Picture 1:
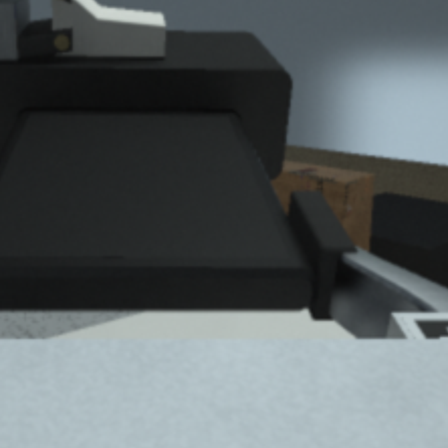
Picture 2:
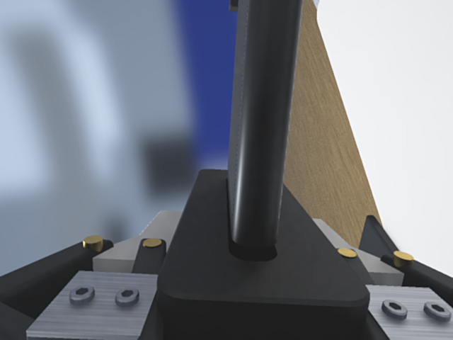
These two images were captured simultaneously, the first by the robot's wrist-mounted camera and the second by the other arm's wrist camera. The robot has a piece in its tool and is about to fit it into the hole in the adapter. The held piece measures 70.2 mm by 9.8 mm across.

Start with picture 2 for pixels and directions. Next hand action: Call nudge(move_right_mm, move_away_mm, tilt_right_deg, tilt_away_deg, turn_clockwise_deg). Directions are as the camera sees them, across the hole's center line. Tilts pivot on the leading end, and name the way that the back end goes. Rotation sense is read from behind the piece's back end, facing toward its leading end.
nudge(0.0, 0.0, 0, 0, 0)
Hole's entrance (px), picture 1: (129,123)
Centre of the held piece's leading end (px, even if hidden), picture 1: (129,125)
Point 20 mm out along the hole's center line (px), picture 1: (129,145)
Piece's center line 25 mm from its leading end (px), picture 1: (129,153)
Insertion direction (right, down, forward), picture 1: [-0.02, -0.43, 0.90]
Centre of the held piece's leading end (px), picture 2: (243,199)
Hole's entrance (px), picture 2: (243,203)
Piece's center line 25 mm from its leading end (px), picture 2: (249,121)
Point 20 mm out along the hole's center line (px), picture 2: (247,142)
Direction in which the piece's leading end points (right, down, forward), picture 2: [-0.06, 0.98, 0.21]
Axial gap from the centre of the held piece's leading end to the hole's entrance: 0.15 cm
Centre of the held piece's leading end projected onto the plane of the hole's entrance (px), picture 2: (243,203)
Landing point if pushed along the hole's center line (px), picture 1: (129,123)
